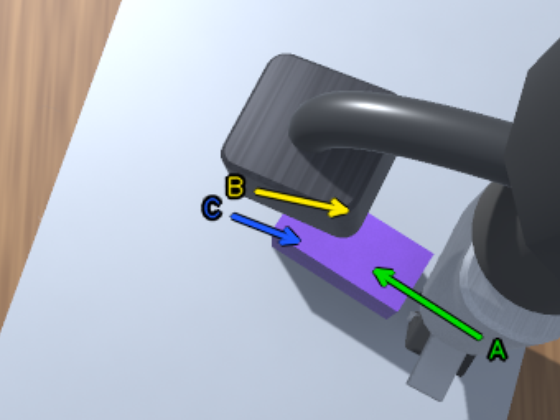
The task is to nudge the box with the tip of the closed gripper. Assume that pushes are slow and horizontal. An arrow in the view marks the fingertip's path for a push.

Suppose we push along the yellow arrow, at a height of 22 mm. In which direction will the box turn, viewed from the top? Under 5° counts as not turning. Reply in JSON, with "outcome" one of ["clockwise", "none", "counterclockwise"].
{"outcome": "clockwise"}
